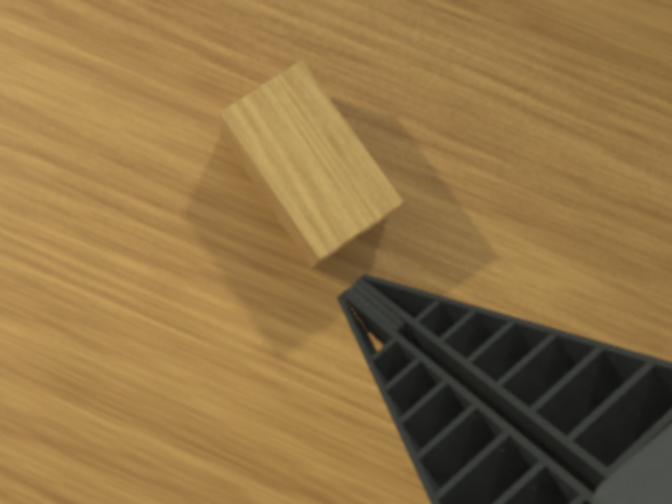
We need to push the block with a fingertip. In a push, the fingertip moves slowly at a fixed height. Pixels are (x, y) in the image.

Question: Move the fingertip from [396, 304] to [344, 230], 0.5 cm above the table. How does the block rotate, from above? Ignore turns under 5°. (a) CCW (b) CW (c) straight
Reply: c
